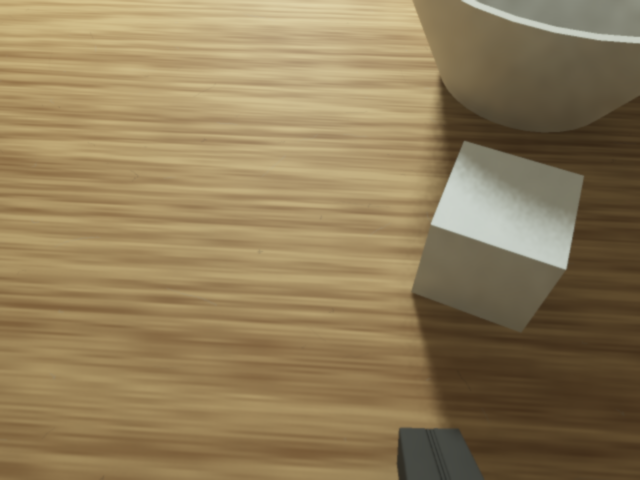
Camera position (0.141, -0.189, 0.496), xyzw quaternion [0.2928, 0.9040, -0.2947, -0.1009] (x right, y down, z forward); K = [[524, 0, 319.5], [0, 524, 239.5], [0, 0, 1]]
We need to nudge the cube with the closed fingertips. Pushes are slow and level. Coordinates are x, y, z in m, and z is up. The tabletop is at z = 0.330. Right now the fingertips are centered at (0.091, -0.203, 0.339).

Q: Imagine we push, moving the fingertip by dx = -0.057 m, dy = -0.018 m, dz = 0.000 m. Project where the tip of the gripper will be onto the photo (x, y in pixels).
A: (513, 301)

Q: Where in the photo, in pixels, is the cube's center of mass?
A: (492, 237)

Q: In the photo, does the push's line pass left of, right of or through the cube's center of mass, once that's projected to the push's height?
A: Right of it

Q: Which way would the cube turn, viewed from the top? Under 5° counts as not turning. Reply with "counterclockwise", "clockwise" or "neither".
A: counterclockwise
